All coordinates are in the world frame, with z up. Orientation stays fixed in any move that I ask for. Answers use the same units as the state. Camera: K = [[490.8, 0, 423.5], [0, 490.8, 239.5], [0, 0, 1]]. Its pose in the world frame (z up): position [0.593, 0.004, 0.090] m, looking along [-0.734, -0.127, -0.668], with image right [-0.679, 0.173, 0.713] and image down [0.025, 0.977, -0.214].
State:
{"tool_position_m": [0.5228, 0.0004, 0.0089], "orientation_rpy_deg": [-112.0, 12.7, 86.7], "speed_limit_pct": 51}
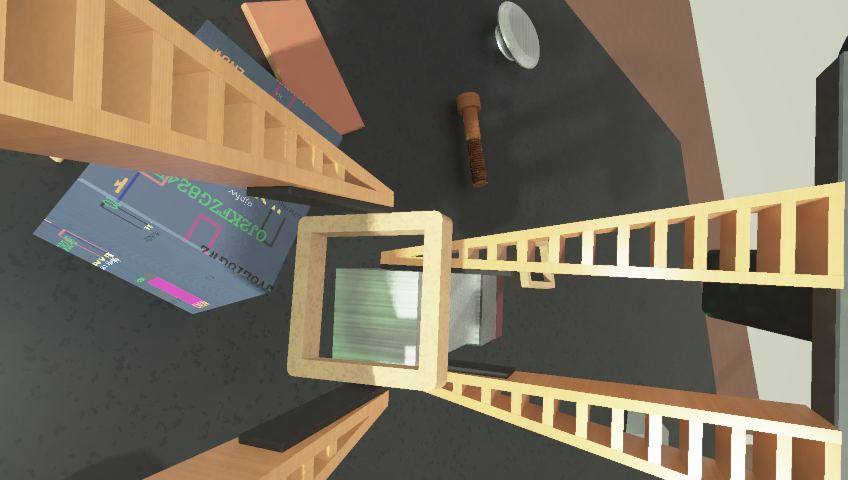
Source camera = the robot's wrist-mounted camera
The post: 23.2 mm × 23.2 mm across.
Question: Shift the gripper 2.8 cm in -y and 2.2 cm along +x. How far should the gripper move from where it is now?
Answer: [0.0220, -0.0280, 0.0000]
